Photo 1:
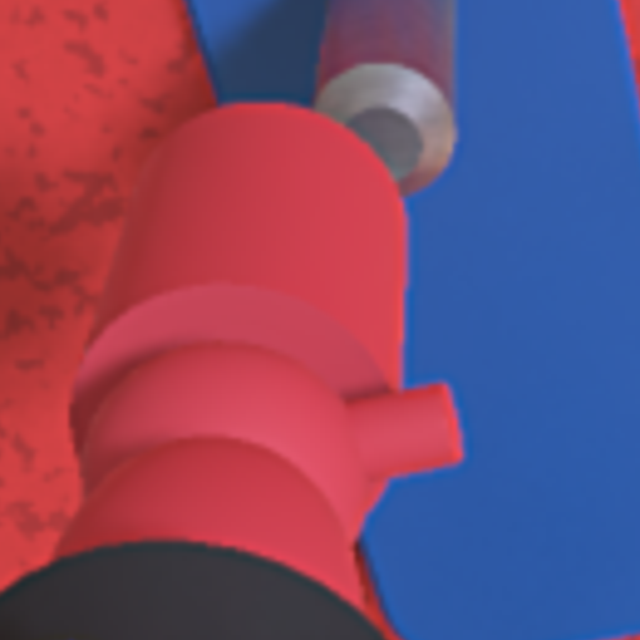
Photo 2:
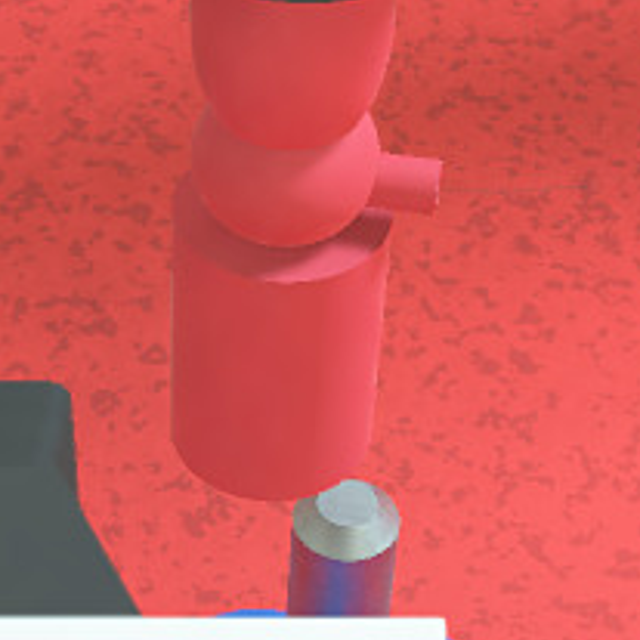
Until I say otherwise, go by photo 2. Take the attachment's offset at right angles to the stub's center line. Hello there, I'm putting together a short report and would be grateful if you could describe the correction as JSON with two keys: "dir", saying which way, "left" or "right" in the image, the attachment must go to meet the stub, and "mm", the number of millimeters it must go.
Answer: {"dir": "right", "mm": 6.7}

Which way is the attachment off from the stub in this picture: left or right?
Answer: left

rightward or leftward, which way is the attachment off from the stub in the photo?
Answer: leftward
